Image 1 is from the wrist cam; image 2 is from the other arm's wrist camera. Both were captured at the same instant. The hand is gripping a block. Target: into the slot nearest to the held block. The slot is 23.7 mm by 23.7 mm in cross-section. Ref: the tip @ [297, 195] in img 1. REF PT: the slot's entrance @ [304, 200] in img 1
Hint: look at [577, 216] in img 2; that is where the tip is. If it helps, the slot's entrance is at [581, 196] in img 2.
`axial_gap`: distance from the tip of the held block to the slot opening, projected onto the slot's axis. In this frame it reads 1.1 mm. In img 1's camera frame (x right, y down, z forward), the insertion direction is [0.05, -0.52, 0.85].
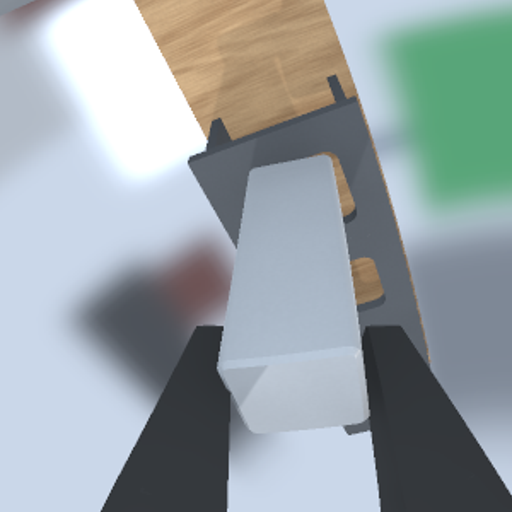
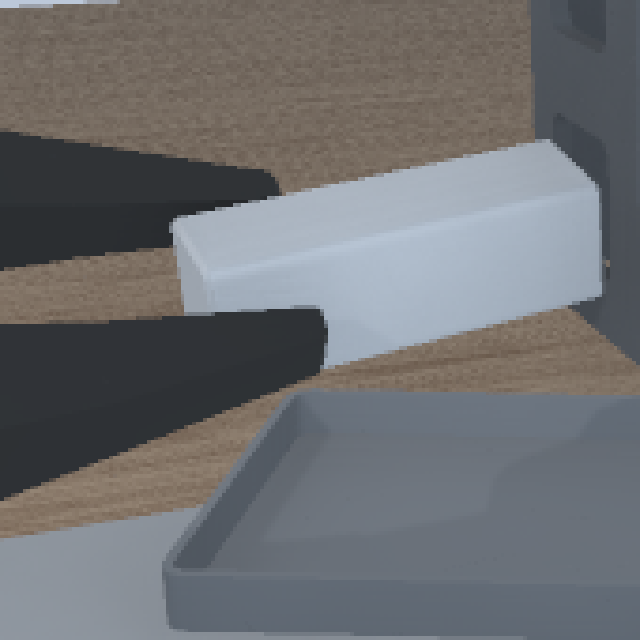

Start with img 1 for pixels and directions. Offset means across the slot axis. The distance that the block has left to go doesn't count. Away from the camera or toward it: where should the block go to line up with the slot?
Away from it
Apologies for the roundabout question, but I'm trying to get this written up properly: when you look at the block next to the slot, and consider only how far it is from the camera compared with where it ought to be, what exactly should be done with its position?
Move it farther from the camera
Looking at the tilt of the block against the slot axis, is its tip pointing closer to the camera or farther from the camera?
Farther
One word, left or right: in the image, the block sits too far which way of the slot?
left
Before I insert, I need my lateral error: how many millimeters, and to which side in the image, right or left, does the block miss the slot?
2 mm, left
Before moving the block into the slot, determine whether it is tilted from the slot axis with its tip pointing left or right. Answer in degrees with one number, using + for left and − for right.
-2
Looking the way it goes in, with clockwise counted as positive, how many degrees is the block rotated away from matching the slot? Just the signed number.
+8
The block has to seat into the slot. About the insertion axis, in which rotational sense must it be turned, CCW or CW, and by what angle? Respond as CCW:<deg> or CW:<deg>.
CCW:8
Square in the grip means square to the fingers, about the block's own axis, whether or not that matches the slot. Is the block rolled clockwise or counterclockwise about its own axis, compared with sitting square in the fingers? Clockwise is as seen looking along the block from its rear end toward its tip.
Counterclockwise
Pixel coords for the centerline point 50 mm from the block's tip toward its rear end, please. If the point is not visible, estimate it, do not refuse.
[298, 347]
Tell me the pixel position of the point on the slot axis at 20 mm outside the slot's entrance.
[311, 251]
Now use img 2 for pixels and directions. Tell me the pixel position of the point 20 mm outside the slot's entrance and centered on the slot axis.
[462, 213]
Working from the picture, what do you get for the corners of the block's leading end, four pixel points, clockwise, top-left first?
[551, 141], [600, 187], [604, 293], [556, 243]
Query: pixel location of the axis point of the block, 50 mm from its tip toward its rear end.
[269, 289]
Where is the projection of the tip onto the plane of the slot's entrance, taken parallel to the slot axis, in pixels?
[584, 215]
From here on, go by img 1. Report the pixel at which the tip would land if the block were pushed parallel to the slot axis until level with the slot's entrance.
[296, 193]
